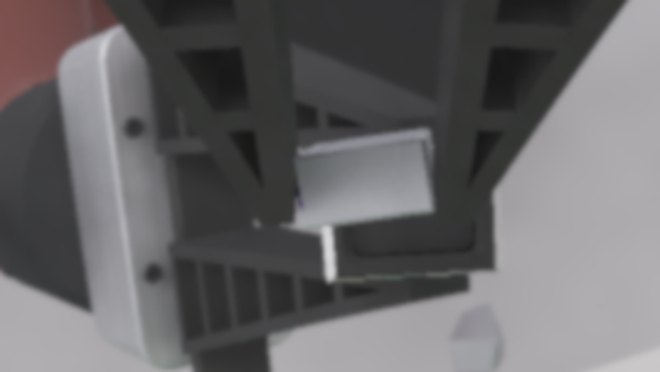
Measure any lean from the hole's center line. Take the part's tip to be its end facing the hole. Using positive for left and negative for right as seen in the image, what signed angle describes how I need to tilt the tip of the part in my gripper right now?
5°
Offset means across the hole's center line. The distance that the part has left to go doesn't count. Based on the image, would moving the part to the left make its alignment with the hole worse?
Yes
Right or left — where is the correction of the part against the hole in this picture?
Right
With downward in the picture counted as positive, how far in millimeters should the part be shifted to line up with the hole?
+8.5 mm
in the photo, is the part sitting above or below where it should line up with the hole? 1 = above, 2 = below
1
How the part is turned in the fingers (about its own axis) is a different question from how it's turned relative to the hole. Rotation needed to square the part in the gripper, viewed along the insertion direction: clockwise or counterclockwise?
Clockwise
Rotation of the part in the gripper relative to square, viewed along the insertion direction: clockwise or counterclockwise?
Counterclockwise
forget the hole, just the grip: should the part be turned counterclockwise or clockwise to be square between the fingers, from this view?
clockwise
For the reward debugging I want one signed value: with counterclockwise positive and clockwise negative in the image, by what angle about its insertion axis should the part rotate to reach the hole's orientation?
-5°
